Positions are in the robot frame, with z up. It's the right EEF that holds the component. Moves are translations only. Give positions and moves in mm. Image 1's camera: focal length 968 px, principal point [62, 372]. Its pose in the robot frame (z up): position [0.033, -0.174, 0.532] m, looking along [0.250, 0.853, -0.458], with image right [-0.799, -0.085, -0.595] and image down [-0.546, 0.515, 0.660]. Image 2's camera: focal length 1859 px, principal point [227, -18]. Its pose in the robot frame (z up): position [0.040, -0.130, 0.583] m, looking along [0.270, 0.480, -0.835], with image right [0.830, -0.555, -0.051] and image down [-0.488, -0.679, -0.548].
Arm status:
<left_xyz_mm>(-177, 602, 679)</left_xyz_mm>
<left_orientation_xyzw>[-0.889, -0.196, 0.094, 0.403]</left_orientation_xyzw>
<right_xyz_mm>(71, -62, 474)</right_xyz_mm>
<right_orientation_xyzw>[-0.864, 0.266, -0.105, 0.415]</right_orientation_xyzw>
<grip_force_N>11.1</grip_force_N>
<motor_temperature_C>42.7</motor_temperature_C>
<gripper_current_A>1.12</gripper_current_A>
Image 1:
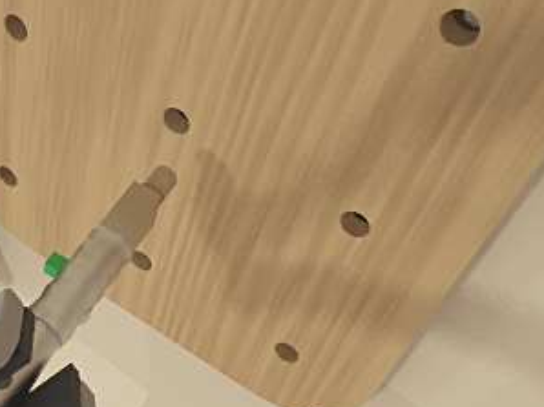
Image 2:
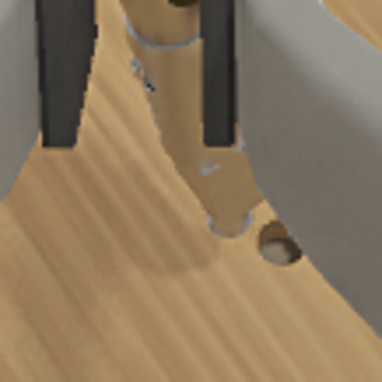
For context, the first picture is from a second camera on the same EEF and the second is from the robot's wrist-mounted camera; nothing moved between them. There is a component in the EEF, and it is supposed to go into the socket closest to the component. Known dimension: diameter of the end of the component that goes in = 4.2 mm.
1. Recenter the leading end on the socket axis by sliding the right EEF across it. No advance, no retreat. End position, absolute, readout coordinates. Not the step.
(76, -62, 474)
